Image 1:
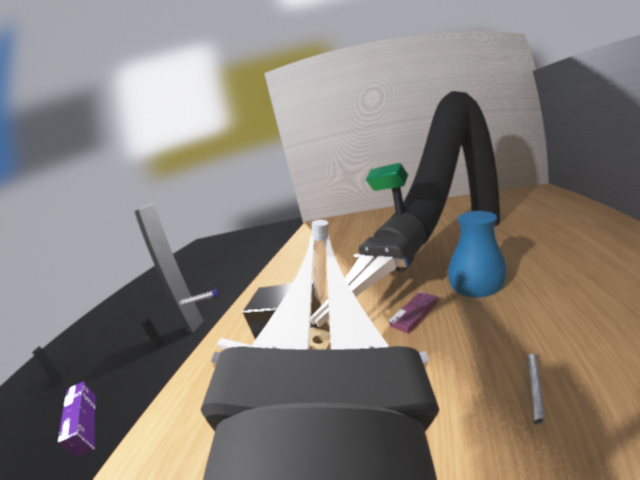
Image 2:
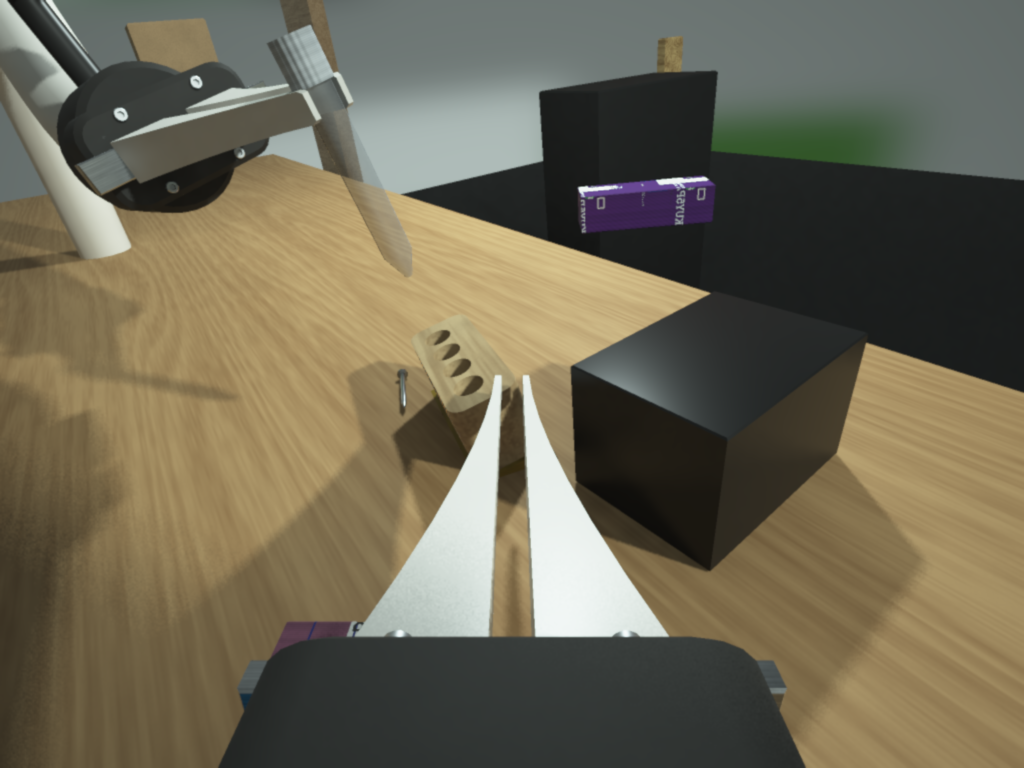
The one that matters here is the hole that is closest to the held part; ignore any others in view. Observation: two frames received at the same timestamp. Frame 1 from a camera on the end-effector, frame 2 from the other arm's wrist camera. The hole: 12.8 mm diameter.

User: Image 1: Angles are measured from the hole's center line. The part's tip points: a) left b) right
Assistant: a
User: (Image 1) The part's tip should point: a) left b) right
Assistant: b
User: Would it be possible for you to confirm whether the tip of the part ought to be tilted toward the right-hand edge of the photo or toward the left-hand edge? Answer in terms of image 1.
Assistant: It ought to be tilted toward the right-hand edge.
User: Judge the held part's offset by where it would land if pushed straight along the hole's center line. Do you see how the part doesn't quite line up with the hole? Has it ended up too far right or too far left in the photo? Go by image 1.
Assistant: It's ended up too far right.
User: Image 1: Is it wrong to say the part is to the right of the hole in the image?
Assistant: No
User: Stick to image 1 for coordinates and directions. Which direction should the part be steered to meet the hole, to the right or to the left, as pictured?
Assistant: It should be steered to the left.
